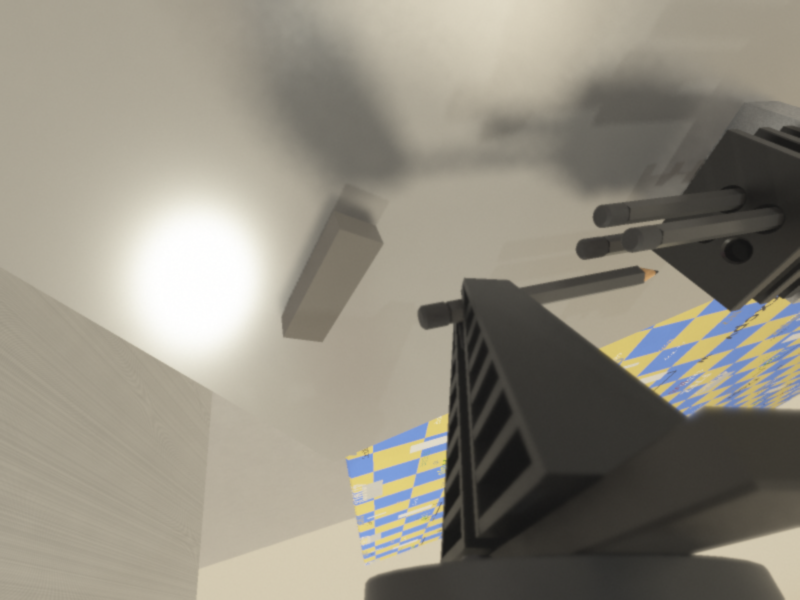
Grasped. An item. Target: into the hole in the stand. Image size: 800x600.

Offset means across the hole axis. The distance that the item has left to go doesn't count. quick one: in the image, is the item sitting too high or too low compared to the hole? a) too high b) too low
b
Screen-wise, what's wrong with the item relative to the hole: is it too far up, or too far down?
It's too far down on the screen.
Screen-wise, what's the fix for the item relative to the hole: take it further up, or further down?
Take it further up on the screen.
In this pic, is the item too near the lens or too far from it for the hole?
Too far
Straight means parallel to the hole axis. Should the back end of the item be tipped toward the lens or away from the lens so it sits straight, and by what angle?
Toward the lens, 2°
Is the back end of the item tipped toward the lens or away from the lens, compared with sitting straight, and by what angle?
Away from the lens, 2°
